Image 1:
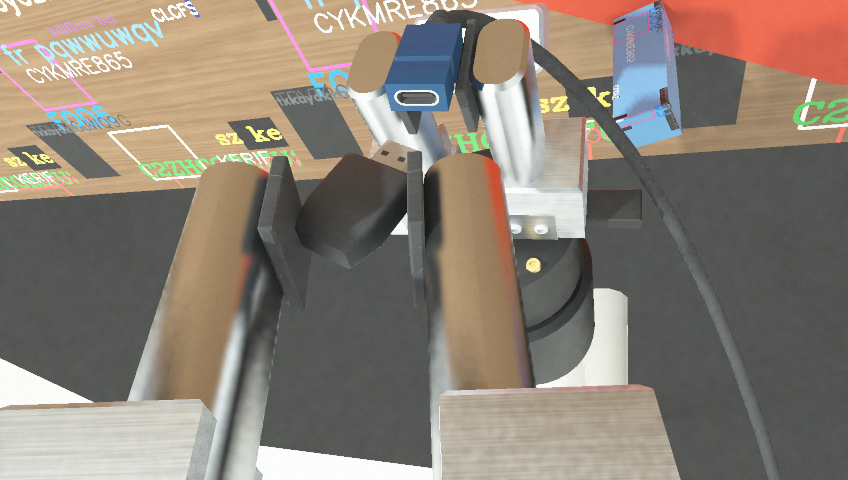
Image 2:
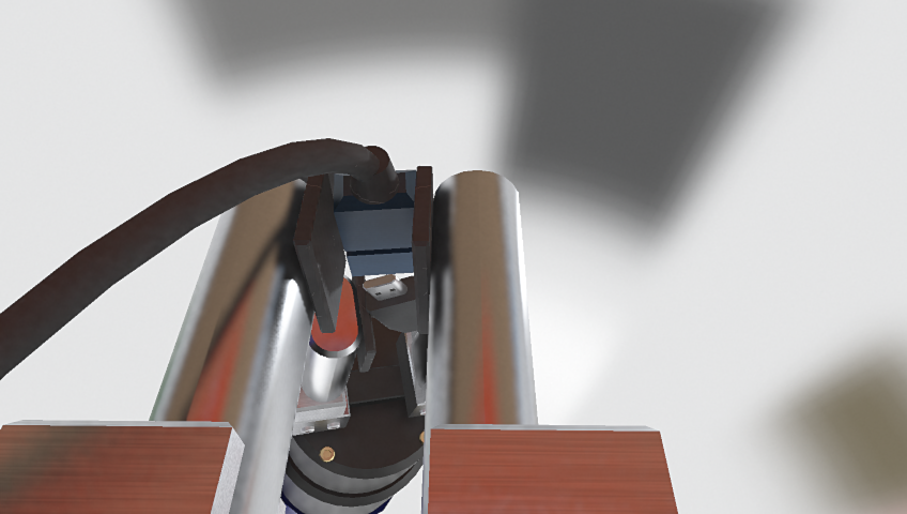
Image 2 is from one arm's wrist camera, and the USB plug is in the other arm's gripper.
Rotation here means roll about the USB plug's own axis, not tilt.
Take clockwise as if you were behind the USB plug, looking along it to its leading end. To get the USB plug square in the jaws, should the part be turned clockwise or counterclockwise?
clockwise

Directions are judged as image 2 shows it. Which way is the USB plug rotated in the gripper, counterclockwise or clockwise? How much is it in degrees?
8° clockwise
